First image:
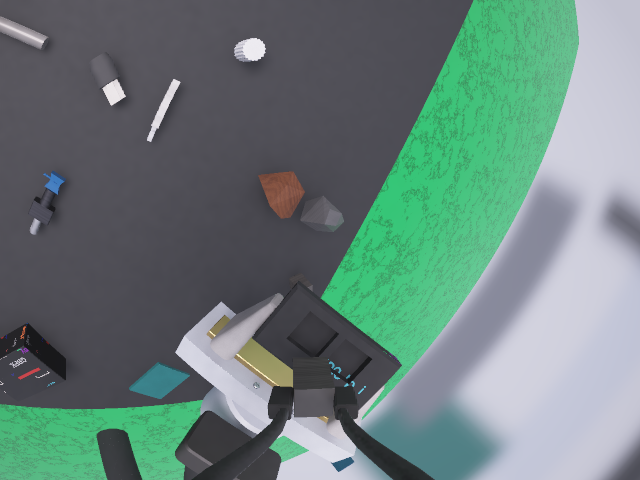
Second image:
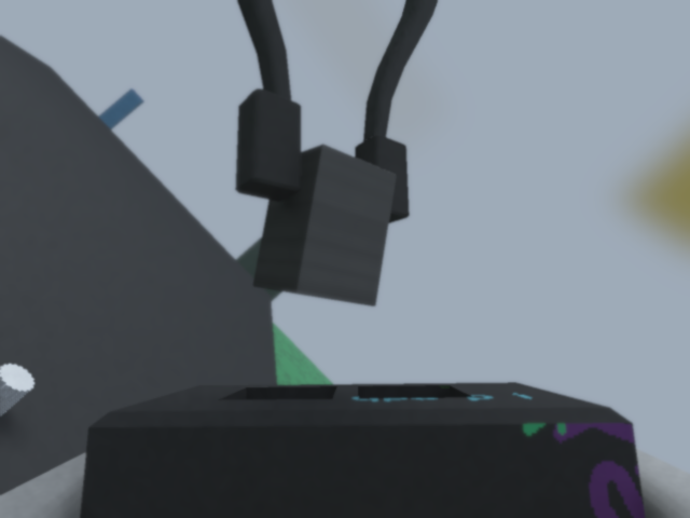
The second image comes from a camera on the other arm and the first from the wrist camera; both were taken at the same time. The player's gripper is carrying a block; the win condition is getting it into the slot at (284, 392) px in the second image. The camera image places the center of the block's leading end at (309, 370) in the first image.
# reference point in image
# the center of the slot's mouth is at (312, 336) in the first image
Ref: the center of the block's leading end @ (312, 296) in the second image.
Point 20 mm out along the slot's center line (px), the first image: (312, 348)
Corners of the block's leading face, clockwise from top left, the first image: (292, 357), (327, 356), (325, 383), (292, 384)
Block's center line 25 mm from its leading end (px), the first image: (313, 401)
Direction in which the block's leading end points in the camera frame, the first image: [-0.08, -0.18, 0.98]
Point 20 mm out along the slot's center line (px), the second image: (285, 298)
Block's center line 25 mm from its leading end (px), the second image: (333, 173)
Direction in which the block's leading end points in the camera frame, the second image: [-0.16, 0.98, -0.10]
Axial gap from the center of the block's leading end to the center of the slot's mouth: 19 mm
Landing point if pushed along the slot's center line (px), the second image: (312, 399)
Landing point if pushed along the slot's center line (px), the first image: (310, 357)
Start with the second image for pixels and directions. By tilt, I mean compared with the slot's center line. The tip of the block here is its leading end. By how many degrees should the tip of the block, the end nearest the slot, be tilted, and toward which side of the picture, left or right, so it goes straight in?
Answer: 9° to the right
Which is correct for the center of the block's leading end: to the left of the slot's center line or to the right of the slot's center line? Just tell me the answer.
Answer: Right
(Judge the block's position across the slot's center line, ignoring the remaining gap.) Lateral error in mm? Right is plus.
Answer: 6 mm
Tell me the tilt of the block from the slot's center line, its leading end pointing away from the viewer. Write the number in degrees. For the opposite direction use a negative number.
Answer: 6
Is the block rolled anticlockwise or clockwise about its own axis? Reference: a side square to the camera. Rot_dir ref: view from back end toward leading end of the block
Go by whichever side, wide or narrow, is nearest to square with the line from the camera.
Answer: Anticlockwise
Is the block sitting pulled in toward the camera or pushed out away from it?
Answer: Pulled in toward the camera, 12 mm.
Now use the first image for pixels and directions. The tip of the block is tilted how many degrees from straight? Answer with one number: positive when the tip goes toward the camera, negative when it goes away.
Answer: +10°
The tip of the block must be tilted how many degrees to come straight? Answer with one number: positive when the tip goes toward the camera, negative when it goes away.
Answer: -10°
